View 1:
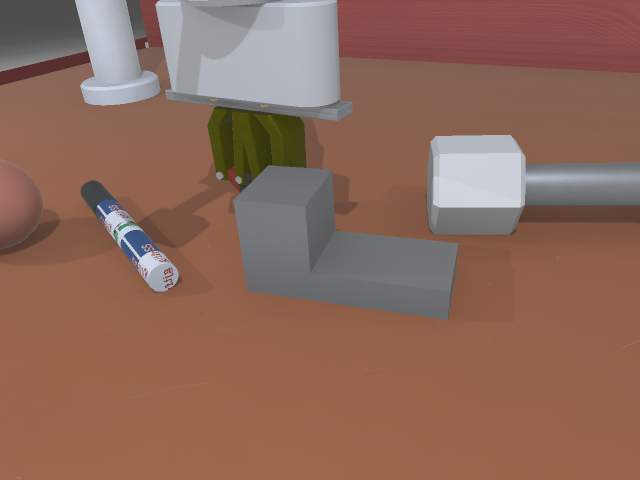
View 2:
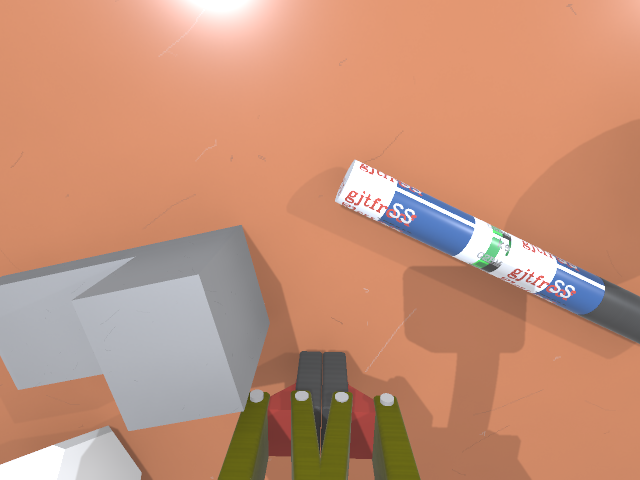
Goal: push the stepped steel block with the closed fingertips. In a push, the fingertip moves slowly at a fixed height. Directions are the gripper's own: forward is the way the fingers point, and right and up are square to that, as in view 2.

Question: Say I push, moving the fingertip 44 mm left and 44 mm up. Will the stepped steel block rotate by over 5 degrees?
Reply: Yes.
